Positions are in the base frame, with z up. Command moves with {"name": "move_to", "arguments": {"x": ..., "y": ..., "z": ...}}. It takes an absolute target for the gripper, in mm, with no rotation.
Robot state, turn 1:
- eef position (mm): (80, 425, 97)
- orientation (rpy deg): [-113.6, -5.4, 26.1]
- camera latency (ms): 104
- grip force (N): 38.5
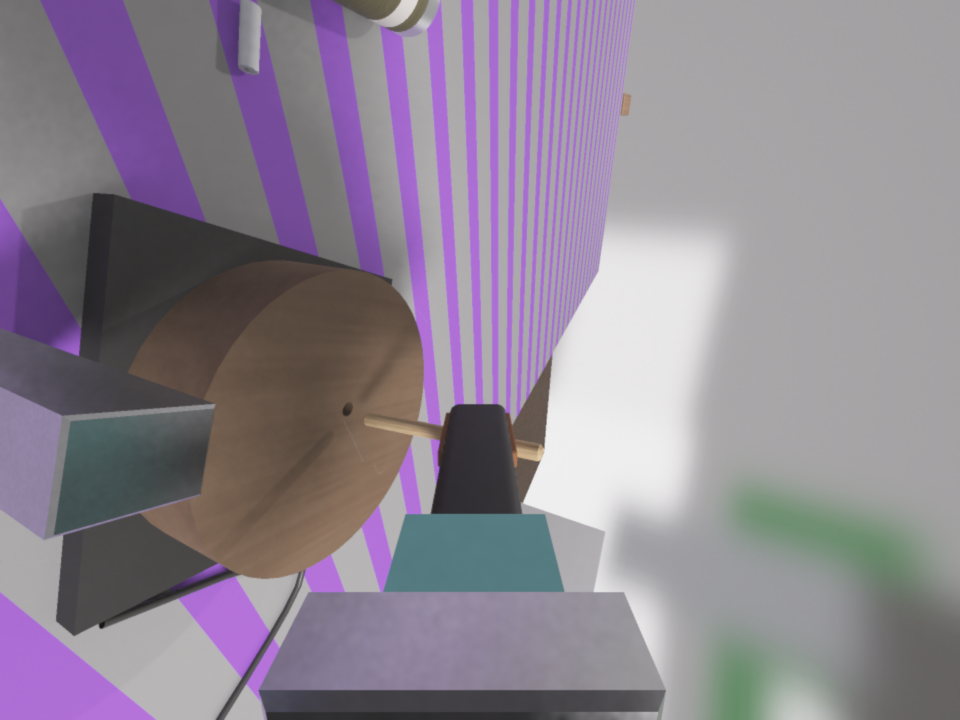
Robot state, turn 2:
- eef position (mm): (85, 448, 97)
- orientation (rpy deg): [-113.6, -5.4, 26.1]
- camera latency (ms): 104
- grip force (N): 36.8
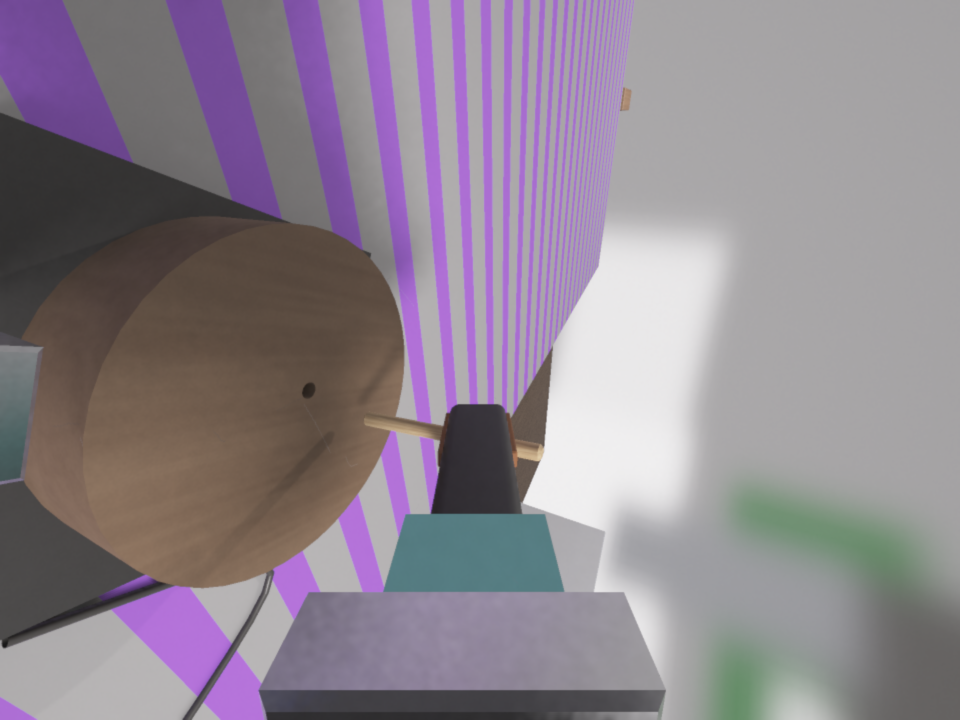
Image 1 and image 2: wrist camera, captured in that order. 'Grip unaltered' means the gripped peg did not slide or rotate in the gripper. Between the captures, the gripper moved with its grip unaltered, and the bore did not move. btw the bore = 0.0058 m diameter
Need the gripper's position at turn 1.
(80, 425, 97)
